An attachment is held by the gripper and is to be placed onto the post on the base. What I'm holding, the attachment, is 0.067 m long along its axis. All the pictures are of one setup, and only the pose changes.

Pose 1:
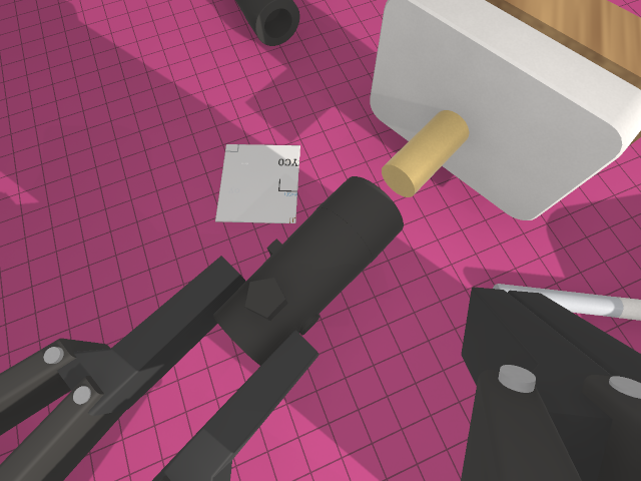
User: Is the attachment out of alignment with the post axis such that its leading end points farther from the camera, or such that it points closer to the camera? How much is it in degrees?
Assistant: 0 degrees

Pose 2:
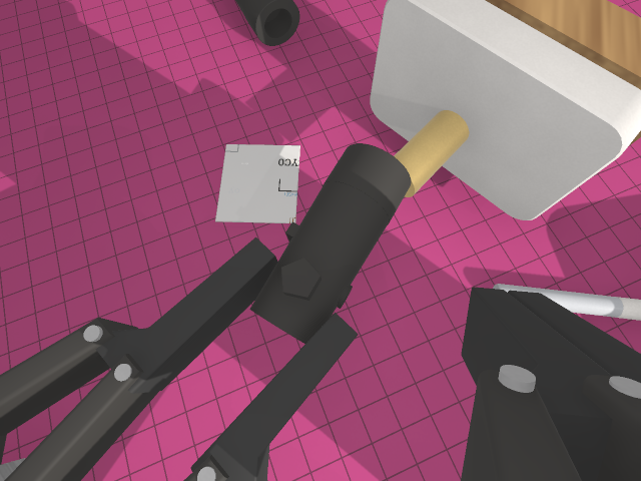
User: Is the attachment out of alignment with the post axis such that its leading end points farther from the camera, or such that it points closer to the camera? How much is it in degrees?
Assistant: 0 degrees

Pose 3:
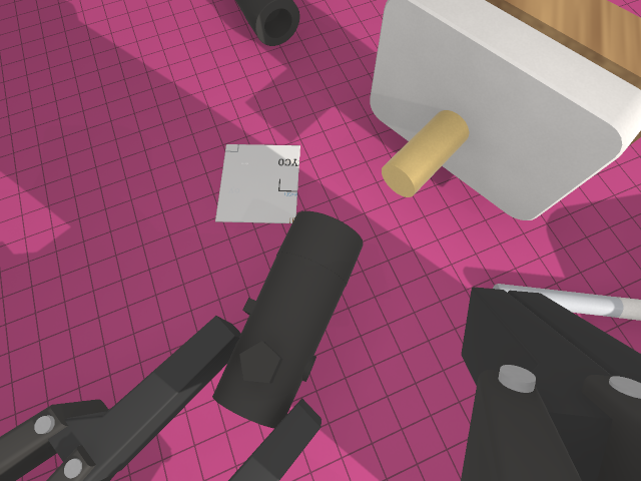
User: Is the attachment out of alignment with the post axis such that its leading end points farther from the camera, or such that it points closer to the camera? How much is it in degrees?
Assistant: farther, 5 degrees

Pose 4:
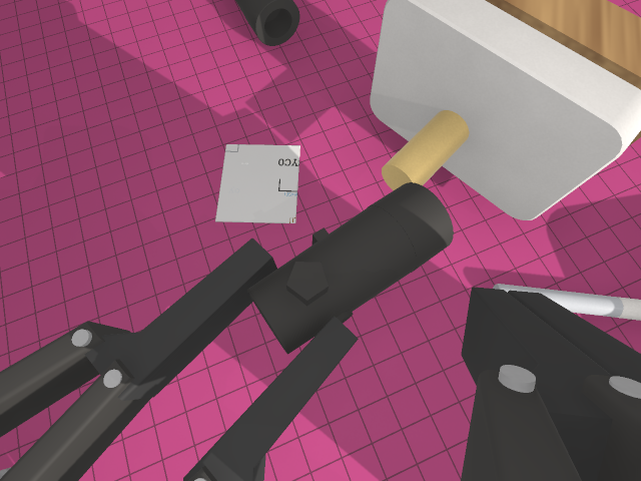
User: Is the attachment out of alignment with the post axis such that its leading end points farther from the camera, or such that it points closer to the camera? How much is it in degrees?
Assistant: farther, 3 degrees

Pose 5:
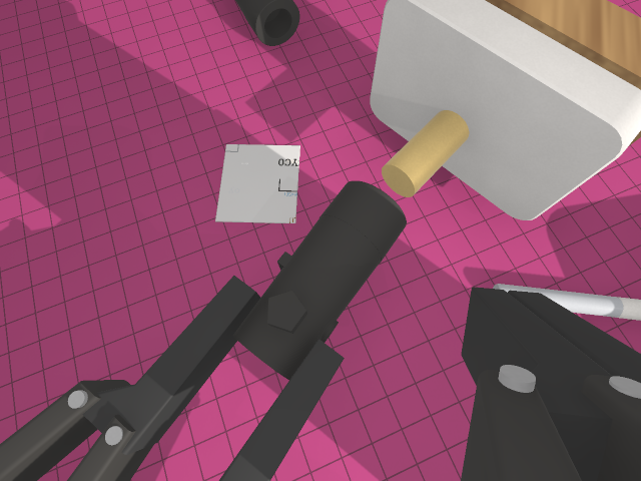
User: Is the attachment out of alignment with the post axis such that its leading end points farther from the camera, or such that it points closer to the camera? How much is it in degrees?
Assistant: farther, 2 degrees

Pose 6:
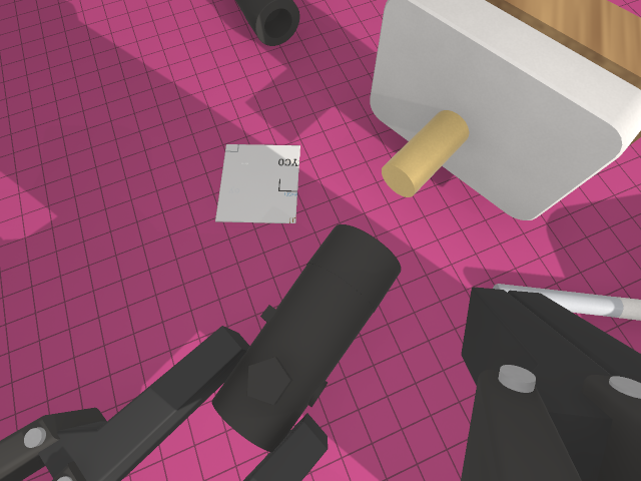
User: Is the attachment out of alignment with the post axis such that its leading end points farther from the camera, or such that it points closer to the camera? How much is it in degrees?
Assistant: farther, 2 degrees
